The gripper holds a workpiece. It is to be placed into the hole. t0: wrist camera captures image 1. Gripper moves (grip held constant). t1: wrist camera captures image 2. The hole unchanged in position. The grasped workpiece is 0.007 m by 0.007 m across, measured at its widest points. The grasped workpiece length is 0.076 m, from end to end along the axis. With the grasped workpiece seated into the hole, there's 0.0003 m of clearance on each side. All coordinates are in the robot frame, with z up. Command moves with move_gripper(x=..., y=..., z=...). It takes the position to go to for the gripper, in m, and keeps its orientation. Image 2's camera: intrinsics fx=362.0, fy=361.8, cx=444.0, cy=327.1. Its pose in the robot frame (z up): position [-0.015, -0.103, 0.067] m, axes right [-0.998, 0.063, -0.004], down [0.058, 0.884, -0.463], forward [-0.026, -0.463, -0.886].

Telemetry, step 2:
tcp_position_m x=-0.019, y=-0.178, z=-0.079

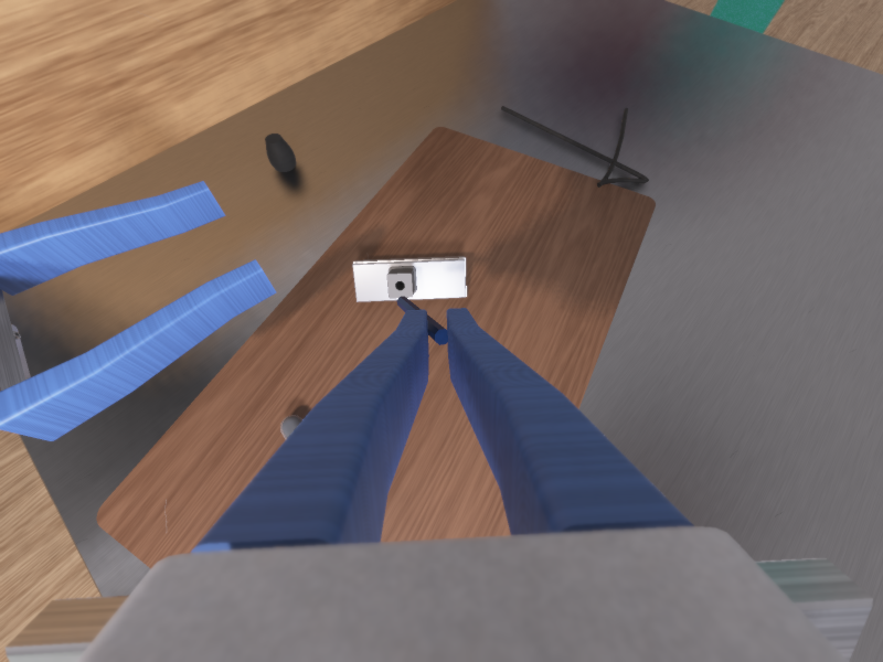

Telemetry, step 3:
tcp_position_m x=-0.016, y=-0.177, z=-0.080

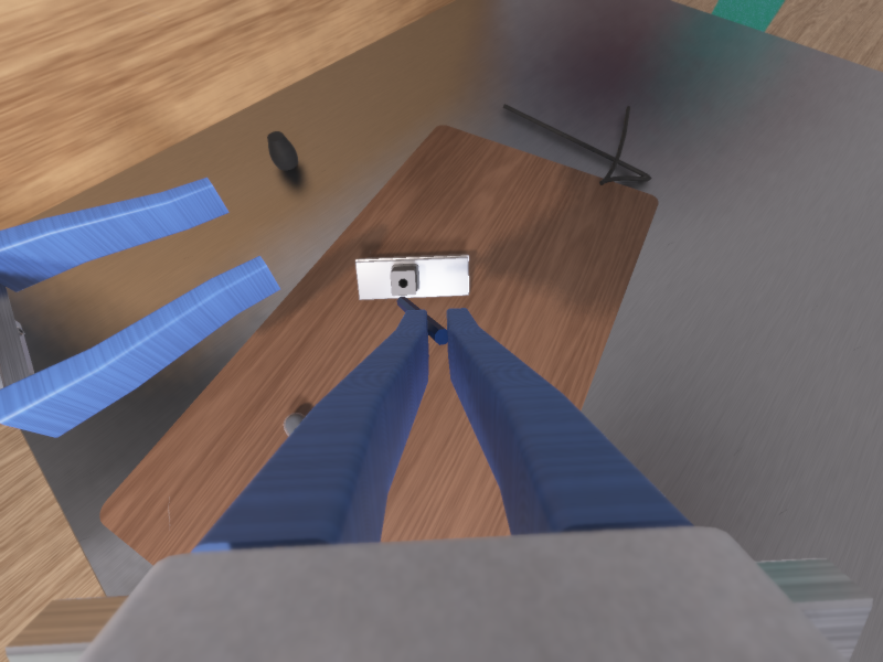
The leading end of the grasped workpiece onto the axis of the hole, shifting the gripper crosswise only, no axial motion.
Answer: move_gripper(x=-0.010, y=-0.175, z=-0.082)
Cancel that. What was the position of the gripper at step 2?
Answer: x=-0.019, y=-0.178, z=-0.079
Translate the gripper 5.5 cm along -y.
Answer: move_gripper(x=-0.016, y=-0.232, z=-0.080)
